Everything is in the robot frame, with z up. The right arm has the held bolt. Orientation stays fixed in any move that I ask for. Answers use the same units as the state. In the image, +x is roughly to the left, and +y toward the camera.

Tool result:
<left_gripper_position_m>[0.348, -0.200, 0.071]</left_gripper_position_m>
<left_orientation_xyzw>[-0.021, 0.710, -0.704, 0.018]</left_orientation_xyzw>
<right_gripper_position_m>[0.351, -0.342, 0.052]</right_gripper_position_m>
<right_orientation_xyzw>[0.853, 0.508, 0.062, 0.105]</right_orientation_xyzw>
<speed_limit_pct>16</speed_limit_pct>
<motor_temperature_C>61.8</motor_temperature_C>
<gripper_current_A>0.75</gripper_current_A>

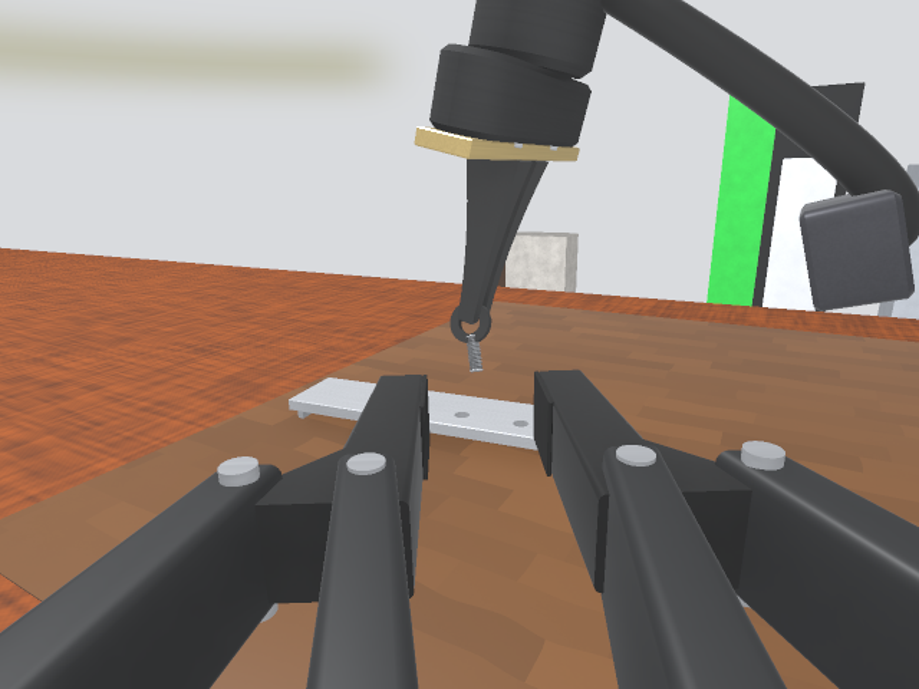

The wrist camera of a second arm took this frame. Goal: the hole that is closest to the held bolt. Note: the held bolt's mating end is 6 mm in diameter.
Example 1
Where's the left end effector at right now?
[0.348, -0.200, 0.071]

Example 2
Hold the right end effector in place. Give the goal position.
[0.351, -0.342, 0.052]
